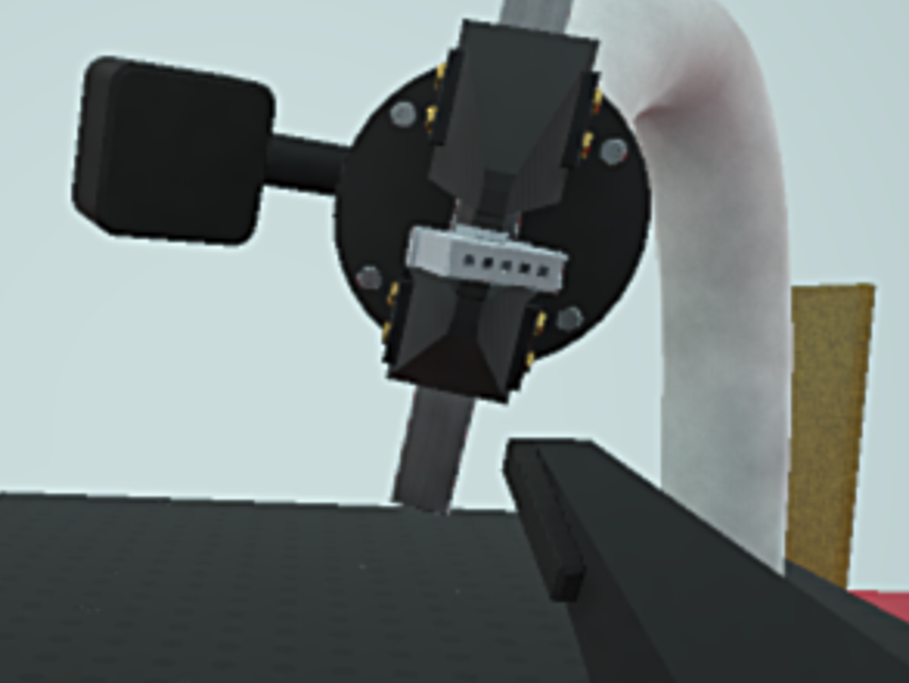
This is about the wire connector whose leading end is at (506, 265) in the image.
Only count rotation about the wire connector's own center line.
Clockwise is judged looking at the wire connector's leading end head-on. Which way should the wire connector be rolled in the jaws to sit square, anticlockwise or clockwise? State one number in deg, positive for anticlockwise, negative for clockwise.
-1

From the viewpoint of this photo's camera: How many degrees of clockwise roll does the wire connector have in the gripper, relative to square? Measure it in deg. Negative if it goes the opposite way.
-1
